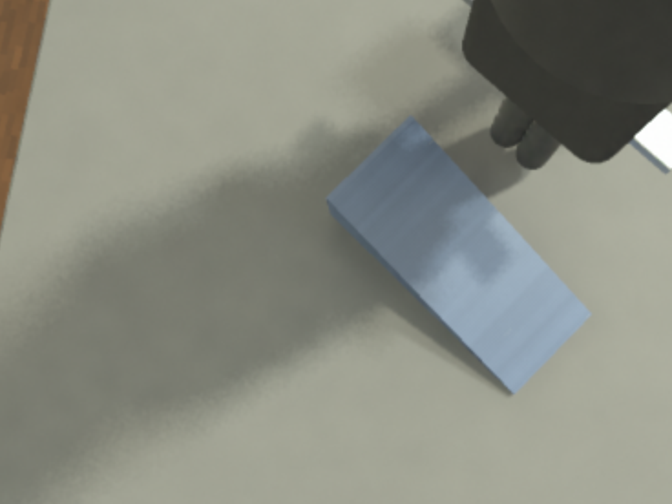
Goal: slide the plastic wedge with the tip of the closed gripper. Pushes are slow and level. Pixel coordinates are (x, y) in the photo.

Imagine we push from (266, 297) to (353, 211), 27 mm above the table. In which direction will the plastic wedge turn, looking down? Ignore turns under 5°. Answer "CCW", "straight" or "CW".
CW
